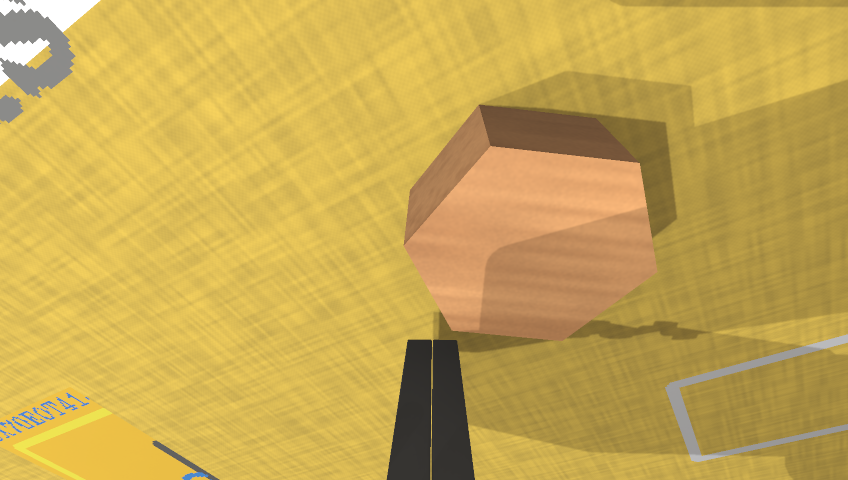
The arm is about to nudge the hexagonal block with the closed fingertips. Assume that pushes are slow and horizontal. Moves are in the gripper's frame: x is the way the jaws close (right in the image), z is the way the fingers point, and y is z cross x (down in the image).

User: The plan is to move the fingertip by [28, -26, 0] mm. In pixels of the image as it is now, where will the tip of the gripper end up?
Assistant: [572, 285]

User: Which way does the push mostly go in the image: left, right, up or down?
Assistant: right

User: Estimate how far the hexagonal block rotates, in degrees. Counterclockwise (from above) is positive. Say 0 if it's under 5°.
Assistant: 27
